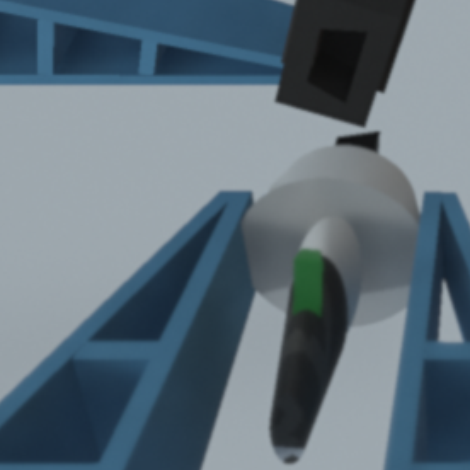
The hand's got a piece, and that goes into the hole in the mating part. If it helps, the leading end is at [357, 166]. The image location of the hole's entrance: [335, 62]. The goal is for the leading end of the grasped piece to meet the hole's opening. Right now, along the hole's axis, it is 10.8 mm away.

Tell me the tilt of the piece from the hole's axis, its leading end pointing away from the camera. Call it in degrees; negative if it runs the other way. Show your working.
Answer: If it were straight, the piece would be seen about 47° from end-on
It's seen about 39° from end-on
Its tail end leans 47 - 39 = 8° towards the camera, so its leading end points away from the camera
=> 8

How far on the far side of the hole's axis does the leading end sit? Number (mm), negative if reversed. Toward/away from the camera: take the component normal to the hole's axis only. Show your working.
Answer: Leading end at [357, 166], hole at [335, 62]
Gap along the axis ≈ 10.8 mm
Pushed straight in, it lands at [372, 112]
Its miss has a component of 37.6 px away from the camera
Scale that way ≈ 5.24 px/mm
Offset = 37.6 / 5.24 = 7.2 mm
=> 7.2

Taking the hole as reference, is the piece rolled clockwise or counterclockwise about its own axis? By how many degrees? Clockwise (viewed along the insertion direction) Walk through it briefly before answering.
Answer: Across its leading end, its midline runs from [337, 163] to [377, 168]
Matched to the hole, that would run from [338, 160] to [376, 171]
So it's rolled about 12° counterclockwise
=> 12 degrees counterclockwise

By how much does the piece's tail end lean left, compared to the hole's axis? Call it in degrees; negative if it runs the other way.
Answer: 0

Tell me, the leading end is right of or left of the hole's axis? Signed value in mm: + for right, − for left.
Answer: 7.0

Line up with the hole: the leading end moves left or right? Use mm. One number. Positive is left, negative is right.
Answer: 7.0
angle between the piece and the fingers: 4 degrees
